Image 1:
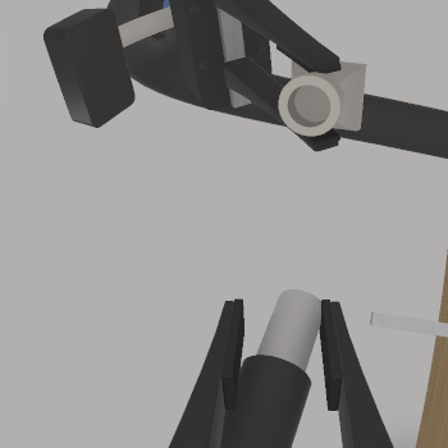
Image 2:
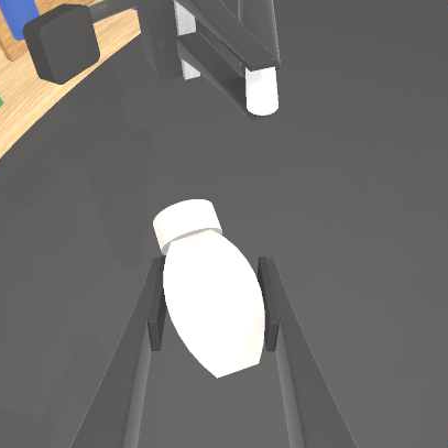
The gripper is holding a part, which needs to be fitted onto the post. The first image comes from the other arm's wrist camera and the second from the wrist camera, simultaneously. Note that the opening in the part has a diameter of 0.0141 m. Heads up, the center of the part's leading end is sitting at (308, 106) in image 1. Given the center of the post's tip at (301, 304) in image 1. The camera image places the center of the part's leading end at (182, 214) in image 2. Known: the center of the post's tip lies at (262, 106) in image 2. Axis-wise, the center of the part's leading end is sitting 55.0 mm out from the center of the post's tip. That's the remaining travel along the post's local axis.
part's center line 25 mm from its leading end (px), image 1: (324, 95)
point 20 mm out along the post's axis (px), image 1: (319, 252)
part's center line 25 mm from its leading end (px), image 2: (206, 285)
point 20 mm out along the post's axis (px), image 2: (264, 145)
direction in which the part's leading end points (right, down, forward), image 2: [-0.33, -0.91, 0.25]
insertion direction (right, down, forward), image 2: [0.00, -0.97, 0.25]
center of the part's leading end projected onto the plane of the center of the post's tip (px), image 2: (190, 85)
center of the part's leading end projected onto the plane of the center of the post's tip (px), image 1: (247, 220)

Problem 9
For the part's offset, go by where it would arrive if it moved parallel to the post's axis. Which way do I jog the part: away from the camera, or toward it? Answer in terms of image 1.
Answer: away

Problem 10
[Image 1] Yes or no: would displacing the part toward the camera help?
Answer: No

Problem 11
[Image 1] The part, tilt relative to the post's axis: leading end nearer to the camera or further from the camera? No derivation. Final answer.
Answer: nearer

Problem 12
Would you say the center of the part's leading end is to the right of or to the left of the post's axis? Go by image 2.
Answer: left
